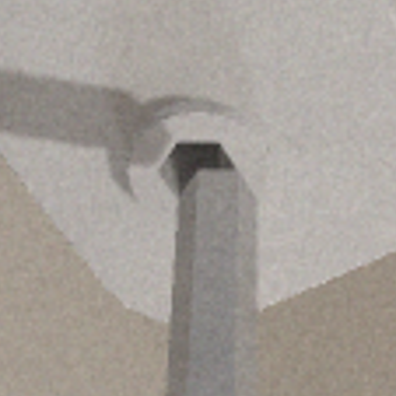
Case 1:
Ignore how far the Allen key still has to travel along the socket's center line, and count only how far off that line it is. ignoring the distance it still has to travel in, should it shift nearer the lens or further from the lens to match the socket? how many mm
further from the lens, 2.7 mm
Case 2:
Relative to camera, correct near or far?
Far
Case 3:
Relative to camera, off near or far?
Near
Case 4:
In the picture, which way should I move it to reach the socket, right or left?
left
